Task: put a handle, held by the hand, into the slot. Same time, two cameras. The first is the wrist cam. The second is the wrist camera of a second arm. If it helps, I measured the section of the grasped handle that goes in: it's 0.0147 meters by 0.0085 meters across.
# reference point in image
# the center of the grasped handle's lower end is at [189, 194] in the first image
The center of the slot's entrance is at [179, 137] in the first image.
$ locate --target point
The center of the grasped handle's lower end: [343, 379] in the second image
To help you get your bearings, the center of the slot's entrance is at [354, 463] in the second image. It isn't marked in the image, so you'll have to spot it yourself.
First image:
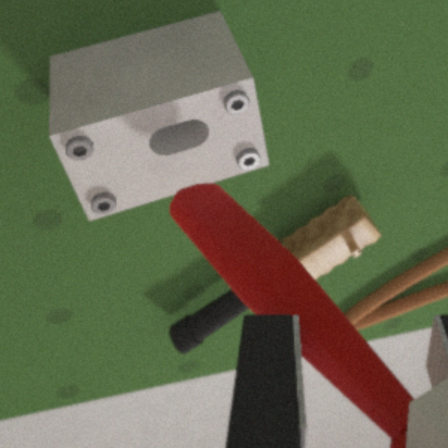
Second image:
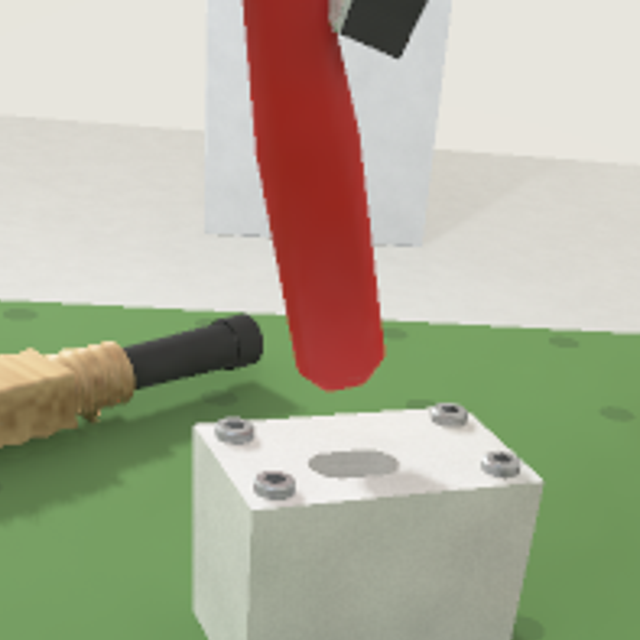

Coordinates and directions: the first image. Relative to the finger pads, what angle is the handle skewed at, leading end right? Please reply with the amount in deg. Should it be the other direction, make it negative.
-31
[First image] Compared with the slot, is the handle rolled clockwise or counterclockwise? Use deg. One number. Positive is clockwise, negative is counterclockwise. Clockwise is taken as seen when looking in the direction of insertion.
13
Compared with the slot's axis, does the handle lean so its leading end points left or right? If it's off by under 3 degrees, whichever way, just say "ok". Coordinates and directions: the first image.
Left
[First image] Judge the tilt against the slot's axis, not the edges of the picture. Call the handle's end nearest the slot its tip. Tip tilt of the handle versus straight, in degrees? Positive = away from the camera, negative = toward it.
+12°
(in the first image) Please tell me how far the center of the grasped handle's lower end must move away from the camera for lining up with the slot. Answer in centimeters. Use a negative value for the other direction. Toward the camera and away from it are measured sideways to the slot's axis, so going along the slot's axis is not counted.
-1.09
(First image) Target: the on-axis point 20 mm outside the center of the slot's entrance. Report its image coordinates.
[194, 192]
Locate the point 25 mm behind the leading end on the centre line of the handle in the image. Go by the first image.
[237, 245]
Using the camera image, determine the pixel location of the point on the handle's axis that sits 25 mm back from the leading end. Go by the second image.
[322, 239]
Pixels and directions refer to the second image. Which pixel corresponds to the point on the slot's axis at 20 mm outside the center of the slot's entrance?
[366, 342]
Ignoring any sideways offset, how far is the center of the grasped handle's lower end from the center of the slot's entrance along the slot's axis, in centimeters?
0.99 cm
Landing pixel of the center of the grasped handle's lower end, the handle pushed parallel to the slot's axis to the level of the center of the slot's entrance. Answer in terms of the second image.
[338, 435]
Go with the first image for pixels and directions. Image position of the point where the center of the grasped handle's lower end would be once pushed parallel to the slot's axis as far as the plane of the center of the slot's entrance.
[183, 168]
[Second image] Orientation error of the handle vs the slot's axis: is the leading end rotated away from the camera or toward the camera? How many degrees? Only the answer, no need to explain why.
17 degrees away
